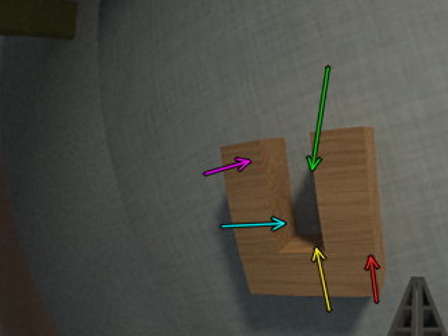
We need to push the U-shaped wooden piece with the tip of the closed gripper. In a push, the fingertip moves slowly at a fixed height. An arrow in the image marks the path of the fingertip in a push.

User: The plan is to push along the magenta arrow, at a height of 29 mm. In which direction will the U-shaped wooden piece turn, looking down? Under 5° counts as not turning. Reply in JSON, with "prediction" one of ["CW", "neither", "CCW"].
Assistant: {"prediction": "CW"}
